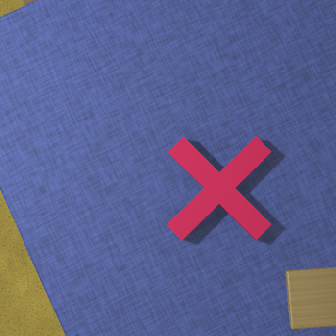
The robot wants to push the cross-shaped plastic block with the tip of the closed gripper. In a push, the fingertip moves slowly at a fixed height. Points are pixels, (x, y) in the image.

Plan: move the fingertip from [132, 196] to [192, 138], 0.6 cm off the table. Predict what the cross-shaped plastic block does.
It slides, and turns clockwise by about 25° (seen from above).
